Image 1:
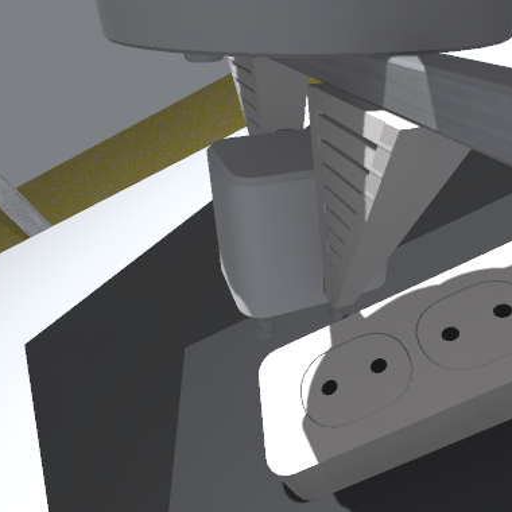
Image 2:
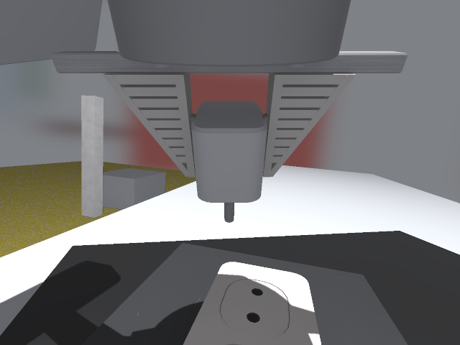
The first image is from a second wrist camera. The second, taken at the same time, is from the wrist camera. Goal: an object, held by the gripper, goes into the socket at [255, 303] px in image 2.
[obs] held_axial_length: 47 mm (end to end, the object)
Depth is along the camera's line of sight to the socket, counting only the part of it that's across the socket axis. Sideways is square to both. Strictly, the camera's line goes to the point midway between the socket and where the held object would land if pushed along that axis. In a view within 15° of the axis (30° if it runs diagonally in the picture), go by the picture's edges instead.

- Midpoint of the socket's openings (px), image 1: (353, 376)
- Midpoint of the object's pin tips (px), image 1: (302, 325)
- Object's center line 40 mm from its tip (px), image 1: (300, 180)
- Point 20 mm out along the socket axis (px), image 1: (332, 341)
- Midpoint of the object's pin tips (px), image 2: (229, 206)
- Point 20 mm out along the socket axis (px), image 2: (259, 266)
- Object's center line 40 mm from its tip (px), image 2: (229, 129)
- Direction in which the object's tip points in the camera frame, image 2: [0.00, 0.85, 0.53]
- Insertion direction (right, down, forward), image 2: [-0.08, 0.99, 0.13]
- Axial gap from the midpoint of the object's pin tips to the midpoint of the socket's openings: 47.5 mm
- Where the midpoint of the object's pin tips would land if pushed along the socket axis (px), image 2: (222, 295)
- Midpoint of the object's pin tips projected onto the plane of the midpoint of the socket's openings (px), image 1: (365, 420)

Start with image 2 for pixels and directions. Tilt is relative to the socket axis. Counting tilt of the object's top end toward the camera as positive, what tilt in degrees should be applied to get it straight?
-25°

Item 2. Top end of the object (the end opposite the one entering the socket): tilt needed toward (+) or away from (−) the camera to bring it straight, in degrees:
-25°

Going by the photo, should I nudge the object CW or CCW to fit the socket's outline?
Nudge it 13° CW.

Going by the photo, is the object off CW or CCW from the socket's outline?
It's off 13° CCW.

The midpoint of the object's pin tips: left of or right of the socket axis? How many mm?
Left, 17.2 mm

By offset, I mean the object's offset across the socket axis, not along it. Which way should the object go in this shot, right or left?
It should go right.

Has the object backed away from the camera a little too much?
Yes

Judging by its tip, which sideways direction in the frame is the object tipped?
Right

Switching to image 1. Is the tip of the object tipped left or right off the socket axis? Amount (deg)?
Left, 25°
